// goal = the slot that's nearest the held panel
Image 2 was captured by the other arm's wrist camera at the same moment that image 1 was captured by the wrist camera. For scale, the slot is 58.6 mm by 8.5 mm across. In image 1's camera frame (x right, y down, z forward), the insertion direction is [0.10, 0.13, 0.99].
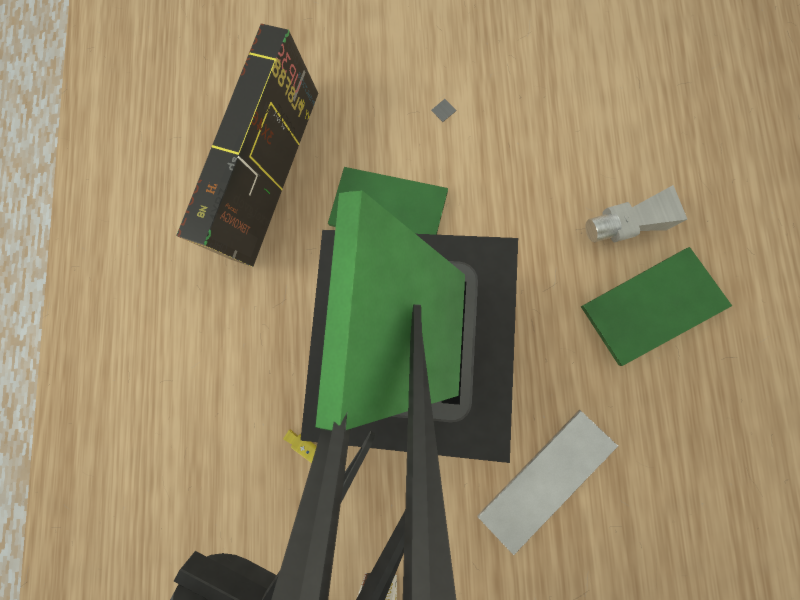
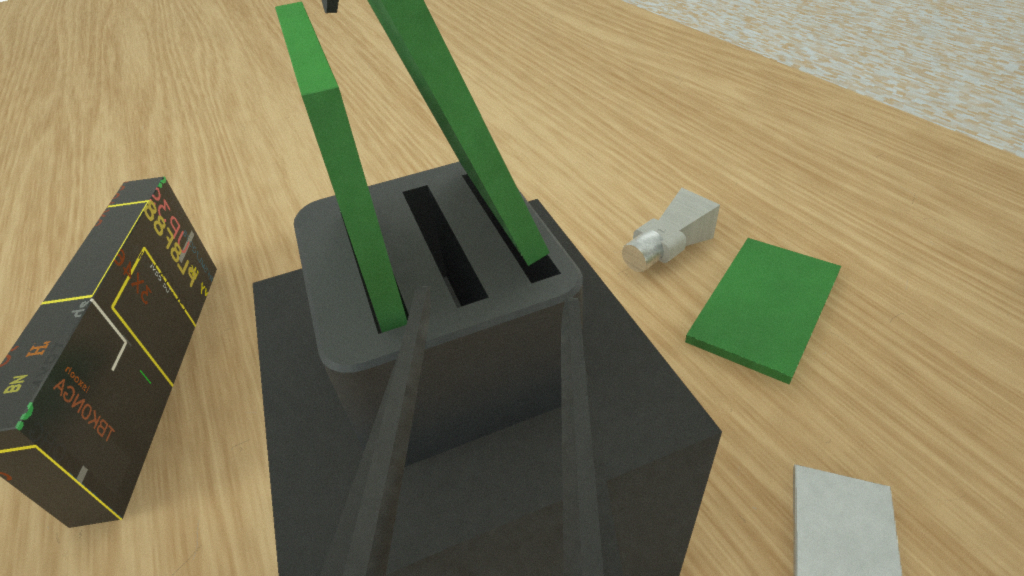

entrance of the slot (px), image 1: (454, 341)
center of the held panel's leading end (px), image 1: (455, 333)
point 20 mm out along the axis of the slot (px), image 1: (456, 340)
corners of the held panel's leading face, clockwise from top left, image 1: (451, 274), (465, 274), (458, 395), (444, 393)
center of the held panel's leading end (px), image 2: (500, 204)
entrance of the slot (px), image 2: (505, 218)
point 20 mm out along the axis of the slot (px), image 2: (499, 159)
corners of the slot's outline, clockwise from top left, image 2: (461, 175), (485, 168), (561, 273), (531, 283)
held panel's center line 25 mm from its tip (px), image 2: (465, 138)
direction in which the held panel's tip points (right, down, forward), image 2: [0.37, 0.60, 0.71]
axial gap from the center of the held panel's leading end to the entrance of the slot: 2.8 mm
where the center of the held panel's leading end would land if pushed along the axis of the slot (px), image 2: (501, 212)
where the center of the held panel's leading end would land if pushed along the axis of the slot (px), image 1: (454, 333)
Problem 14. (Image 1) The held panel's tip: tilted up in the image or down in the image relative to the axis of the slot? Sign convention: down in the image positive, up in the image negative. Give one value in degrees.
1
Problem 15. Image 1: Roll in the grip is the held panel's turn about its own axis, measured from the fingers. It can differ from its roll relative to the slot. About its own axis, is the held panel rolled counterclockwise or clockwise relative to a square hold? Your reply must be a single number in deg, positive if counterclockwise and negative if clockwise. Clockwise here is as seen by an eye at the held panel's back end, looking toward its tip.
0
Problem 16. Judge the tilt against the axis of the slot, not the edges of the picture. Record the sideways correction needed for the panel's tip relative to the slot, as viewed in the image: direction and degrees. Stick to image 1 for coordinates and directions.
Left, 18°
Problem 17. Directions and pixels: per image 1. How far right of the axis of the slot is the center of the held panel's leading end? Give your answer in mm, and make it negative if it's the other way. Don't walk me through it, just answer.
0.4
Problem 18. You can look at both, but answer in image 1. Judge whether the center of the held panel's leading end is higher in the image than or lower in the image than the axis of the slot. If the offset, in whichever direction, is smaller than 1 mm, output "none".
higher
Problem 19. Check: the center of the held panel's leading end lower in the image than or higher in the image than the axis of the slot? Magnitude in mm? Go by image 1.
higher, 3.6 mm
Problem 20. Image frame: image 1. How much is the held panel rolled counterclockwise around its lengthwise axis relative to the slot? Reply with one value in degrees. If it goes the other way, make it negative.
0
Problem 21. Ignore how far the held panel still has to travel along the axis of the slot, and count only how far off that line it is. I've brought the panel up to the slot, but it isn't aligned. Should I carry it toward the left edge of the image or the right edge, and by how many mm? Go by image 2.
The right edge, 1.0 mm
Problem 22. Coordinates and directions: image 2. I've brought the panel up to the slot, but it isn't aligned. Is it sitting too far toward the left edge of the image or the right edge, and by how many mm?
The left edge, 1.0 mm
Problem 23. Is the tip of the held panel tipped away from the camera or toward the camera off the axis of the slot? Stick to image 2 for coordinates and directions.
away
